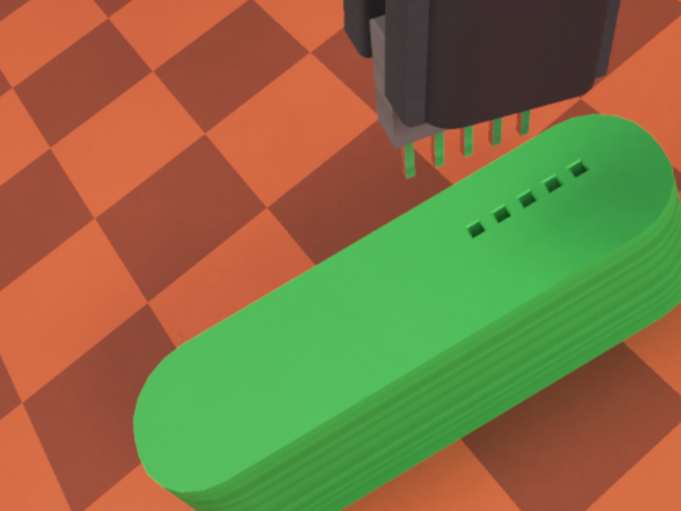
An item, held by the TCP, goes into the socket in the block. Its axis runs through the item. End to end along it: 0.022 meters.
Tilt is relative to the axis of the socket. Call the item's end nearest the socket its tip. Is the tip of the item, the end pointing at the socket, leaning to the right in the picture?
No

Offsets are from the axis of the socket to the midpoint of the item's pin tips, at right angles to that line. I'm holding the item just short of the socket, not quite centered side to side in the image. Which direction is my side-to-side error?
Leftward.

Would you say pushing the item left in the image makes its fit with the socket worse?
Yes

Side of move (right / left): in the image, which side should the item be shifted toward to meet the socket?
Right
